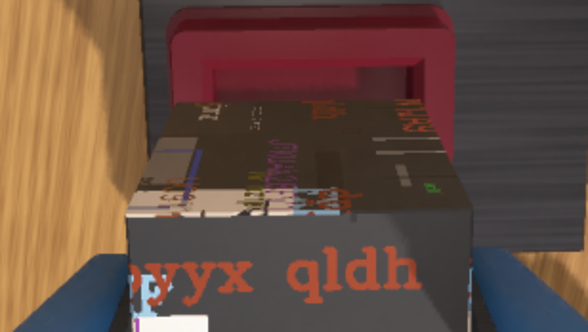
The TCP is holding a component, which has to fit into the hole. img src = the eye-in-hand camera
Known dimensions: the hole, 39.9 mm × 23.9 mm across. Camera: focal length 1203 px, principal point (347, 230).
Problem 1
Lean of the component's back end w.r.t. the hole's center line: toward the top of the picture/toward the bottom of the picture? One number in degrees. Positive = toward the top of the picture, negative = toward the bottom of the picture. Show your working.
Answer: Tip at (299, 170)
50 mm back along its center line: (301, 275)
If it were straight, that would be at (308, 270)
The difference has a component of 5.0 px toward the bottom of the picture
At about 7.69 px/mm, that's 5.0 / 7.69 = 0.7 mm
Its back end leans asin(0.7 / 50) = 1° that way, so its tip points toward the top of the picture
Answer: -1

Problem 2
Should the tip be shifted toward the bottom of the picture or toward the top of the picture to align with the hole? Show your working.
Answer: Tip at (299, 170), hole at (314, 128)
Gap along the axis ≈ 45.0 mm
Pushed straight in, it lands at (294, 114)
Its miss has a component of 14.7 px toward the top of the picture
Scale that way ≈ 4.94 px/mm
Offset = 14.7 / 4.94 = 3.0 mm
Answer: down

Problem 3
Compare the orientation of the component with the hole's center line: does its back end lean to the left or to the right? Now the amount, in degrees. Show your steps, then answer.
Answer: Tip at (299, 170)
50 mm back along its center line: (301, 275)
If it were straight, that would be at (308, 270)
The difference has a component of 6.7 px to the left
At about 8.14 px/mm, that's 6.7 / 8.14 = 0.8 mm
Its back end leans asin(0.8 / 50) = 1° that way, so its tip points to the right
Answer: left, 1°
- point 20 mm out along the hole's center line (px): (318, 152)
